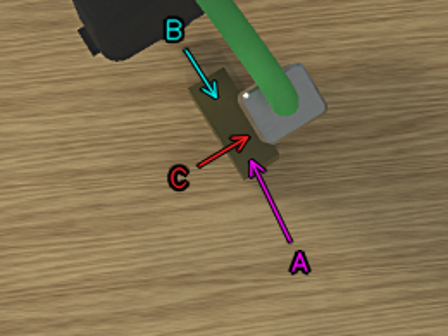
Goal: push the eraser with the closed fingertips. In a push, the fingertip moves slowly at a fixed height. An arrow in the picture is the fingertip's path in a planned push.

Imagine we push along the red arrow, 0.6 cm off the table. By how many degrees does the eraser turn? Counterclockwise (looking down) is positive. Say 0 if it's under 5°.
39
